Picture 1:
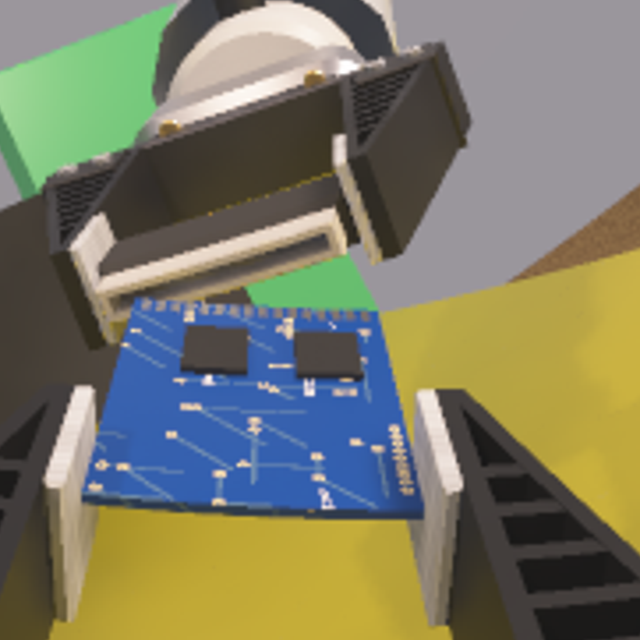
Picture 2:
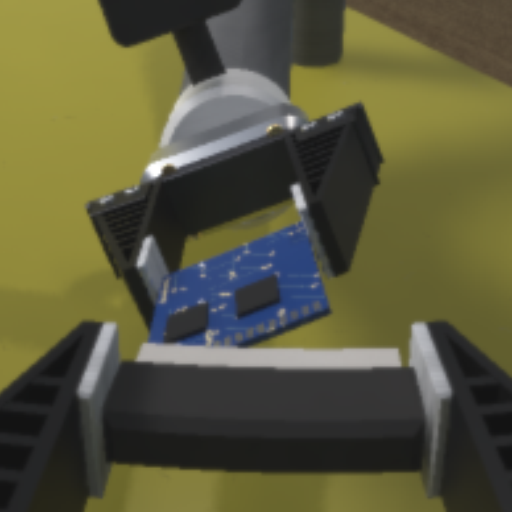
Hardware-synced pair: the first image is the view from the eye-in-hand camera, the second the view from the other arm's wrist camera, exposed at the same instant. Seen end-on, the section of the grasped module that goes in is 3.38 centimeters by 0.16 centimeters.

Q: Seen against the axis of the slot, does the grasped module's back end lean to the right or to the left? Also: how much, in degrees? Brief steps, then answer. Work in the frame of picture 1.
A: Leading end at (256, 310)
50 mm back along its center line: (253, 504)
If it were straight, that would be at (199, 485)
The difference has a component of 57.0 px to the right
At about 10.08 px/mm, that's 57.0 / 10.08 = 5.7 mm
Its back end leans asin(5.7 / 50) = 7° that way, so its leading end points to the left
So: right, 7°
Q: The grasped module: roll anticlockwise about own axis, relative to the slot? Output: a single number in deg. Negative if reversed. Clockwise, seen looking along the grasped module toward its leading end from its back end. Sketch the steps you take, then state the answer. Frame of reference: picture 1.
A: Across its leading end, its midline runs from (134, 302) to (377, 315)
Matched to the slot, that would run from (143, 345) to (371, 271)
So it's rolled about 23° clockwise
So: -23
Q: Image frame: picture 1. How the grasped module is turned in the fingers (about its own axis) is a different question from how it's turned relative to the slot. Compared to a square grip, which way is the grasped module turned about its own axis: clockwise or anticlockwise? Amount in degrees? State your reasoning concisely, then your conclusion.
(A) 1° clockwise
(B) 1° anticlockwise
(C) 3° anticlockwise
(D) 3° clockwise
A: Across its leading end, its midline runs from (134, 302) to (377, 315)
Square in the fingers, that would run from (134, 307) to (377, 310)
So it's rolled about 3° clockwise
So: D
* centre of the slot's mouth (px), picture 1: (217, 275)
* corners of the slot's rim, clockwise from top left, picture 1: (107, 297), (325, 232), (332, 249), (113, 313)
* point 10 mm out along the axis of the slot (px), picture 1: (207, 298)
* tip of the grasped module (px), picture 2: (234, 348)
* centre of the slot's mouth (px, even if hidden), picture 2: (269, 363)
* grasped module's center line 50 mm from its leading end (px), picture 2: (233, 254)
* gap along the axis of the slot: 10.8 mm
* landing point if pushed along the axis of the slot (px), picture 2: (229, 381)
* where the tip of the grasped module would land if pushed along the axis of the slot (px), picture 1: (264, 284)
